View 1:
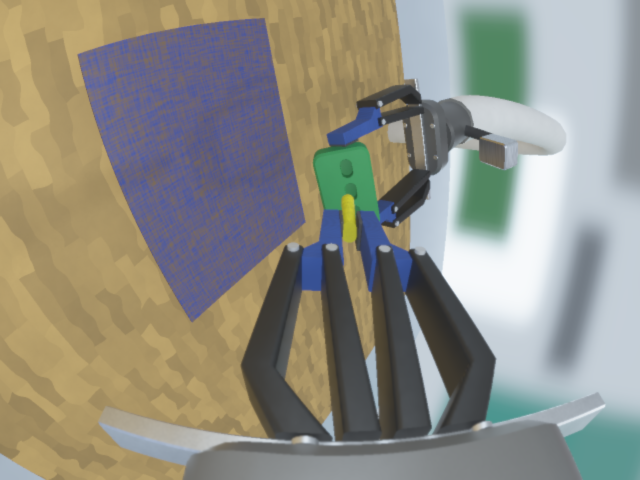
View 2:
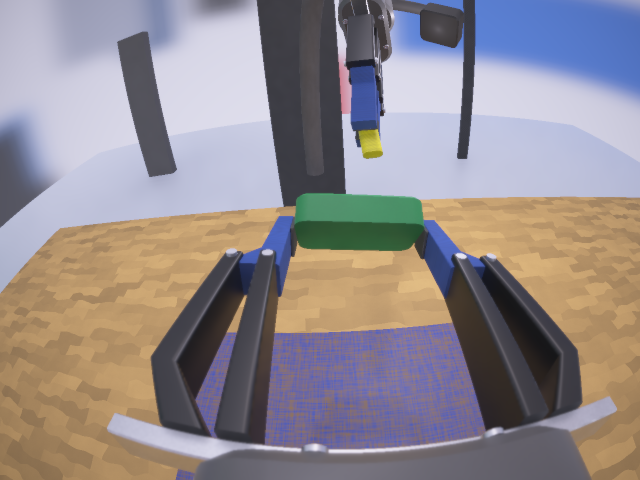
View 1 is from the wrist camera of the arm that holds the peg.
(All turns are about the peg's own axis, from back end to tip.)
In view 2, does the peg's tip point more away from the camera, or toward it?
Toward
